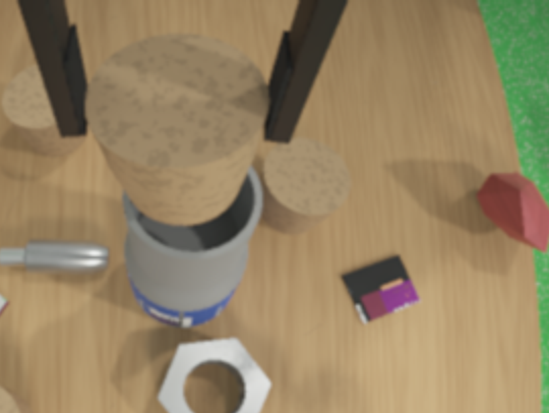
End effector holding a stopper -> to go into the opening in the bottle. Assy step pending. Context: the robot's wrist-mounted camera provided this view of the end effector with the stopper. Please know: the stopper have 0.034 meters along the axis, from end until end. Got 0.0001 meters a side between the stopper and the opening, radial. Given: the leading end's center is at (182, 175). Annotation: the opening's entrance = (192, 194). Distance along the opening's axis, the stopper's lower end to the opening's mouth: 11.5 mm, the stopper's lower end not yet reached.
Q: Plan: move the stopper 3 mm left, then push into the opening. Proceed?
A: No. That move goes the wrong way. Tilt the stopper's upper end 4° right and 3° closer to the camera, pivoting on its leading end. Move the stopper 3 mm right. Then push it straight in.
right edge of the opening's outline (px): (254, 201)
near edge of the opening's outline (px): (187, 251)
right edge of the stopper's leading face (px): (240, 179)
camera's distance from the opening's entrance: 15.1 cm
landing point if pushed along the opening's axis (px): (181, 192)
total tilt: 5°
